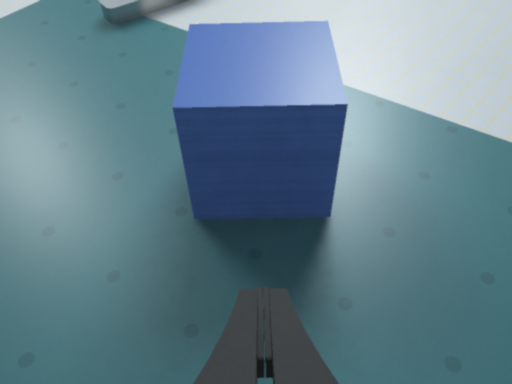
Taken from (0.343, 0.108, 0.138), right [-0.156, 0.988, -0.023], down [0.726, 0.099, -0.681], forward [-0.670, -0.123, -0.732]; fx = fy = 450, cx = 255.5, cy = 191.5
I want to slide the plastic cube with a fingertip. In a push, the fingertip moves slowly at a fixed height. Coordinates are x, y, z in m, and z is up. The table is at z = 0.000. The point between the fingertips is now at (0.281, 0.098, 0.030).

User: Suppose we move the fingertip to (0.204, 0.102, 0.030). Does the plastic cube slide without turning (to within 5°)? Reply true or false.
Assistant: false

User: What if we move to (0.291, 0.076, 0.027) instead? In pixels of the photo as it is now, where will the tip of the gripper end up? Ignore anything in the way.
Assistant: (176, 320)
